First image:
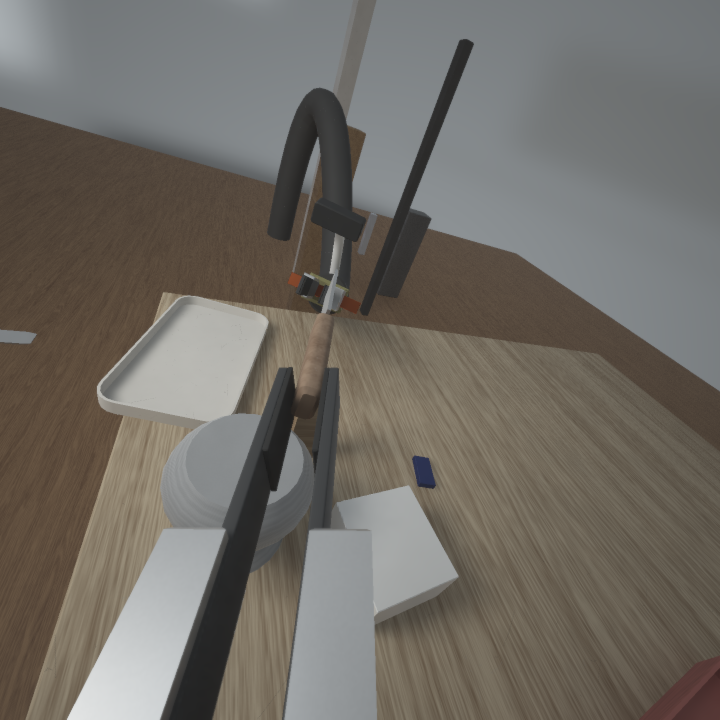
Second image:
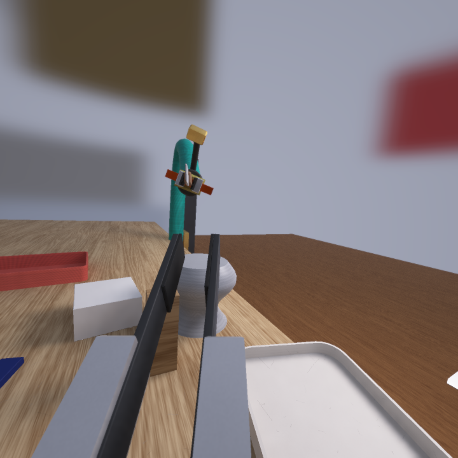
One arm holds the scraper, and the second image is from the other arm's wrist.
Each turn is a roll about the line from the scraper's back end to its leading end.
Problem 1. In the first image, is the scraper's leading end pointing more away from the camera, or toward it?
away
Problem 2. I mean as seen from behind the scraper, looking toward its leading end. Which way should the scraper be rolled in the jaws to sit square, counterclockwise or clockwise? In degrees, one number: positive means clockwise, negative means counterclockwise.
-22
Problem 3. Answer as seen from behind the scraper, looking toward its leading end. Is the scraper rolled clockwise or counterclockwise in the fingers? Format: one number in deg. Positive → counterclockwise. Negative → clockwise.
-22
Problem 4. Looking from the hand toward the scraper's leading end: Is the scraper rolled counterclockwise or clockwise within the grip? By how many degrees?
clockwise, 22°
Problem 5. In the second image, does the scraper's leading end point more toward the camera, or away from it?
toward
